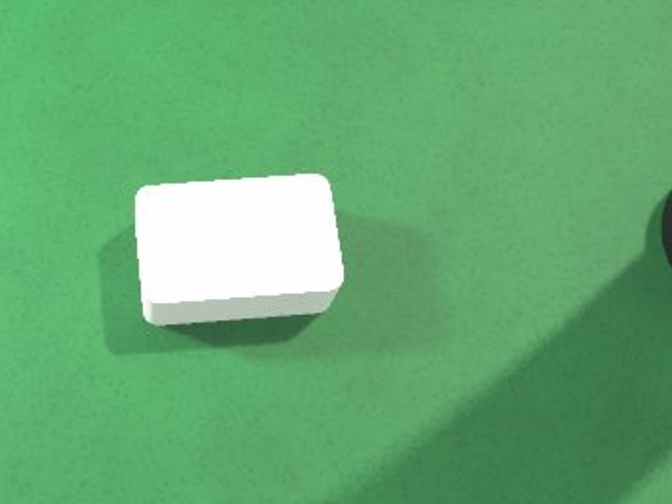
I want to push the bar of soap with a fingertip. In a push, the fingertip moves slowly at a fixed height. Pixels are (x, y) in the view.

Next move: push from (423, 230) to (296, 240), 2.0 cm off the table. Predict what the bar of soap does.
It slides along with almost no turn.

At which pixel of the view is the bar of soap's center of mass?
(235, 250)

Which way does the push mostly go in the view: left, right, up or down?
left
